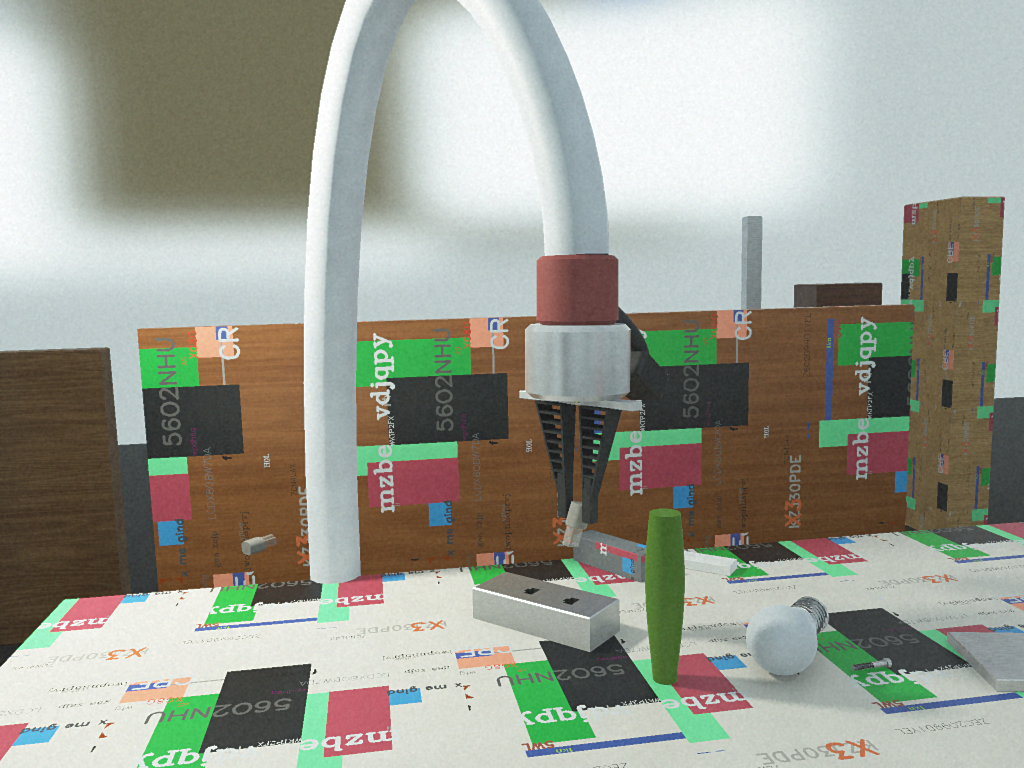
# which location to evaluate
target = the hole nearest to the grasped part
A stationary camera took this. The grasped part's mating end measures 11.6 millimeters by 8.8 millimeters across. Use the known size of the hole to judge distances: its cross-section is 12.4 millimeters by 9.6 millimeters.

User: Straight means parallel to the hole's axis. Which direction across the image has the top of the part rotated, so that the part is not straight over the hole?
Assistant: Right
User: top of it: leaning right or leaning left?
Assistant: right
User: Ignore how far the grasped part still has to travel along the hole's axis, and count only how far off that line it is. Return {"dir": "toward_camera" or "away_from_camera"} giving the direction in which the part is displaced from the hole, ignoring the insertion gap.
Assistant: {"dir": "away_from_camera"}
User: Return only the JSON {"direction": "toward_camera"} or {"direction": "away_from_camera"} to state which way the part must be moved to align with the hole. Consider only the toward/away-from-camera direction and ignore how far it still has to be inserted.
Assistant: {"direction": "toward_camera"}
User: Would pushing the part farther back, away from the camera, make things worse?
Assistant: Yes
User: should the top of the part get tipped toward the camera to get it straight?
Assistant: yes
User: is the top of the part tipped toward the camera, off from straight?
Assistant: no
